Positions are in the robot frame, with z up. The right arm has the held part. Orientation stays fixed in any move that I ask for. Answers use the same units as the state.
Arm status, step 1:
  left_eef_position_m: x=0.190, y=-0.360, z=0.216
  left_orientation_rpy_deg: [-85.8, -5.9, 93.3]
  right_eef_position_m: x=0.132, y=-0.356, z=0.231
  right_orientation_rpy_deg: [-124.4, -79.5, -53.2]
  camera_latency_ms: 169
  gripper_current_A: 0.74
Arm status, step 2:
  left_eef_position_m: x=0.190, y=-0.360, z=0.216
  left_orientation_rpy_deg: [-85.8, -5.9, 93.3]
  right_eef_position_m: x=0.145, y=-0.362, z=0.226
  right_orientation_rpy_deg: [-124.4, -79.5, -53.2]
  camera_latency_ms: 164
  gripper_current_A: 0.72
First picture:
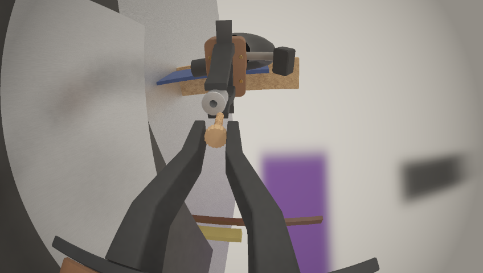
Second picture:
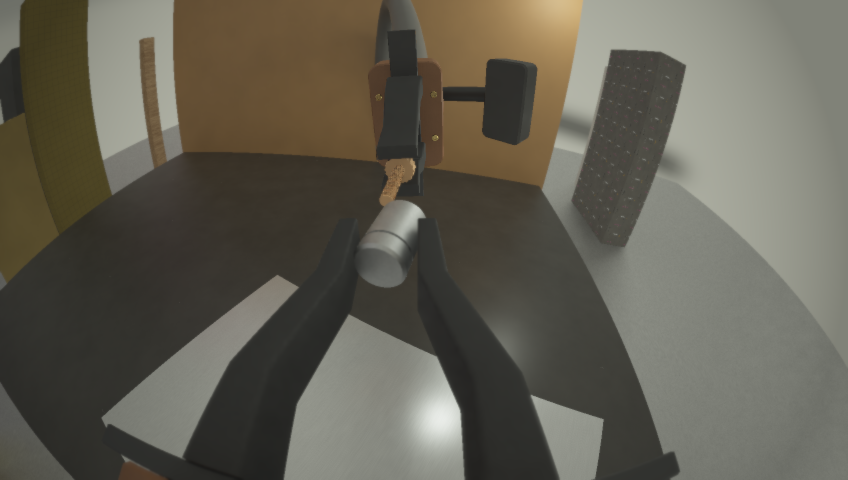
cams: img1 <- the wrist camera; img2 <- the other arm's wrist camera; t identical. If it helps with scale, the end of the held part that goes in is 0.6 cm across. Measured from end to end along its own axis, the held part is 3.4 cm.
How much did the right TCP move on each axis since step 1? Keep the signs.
x=0.013, y=-0.006, z=-0.005
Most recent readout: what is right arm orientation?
[-124.4, -79.5, -53.2]
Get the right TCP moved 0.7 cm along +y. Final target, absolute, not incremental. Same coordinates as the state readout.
x=0.145, y=-0.355, z=0.226
